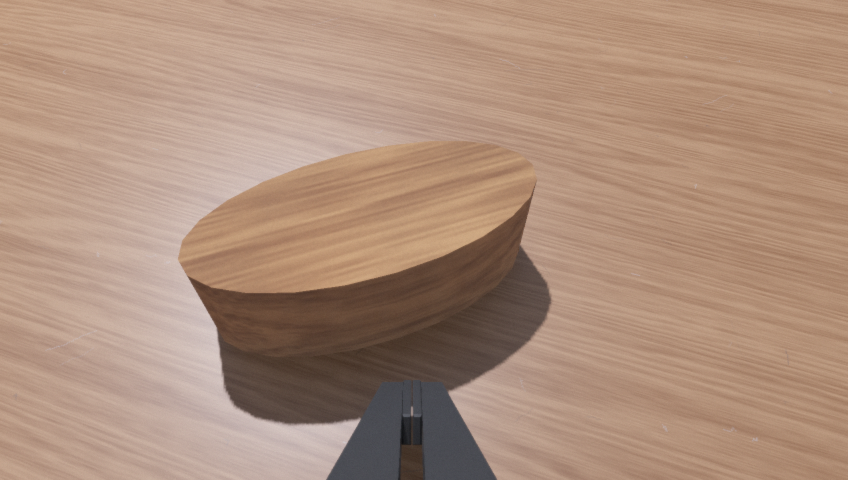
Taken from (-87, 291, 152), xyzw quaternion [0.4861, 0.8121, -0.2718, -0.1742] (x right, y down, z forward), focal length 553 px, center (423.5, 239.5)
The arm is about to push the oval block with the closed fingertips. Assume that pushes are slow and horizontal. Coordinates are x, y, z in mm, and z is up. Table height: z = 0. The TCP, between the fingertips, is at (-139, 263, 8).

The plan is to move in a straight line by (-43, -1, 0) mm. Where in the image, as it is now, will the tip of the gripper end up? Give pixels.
(475, 275)

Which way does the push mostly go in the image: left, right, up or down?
up

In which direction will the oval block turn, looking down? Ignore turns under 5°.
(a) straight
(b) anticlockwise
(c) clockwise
b
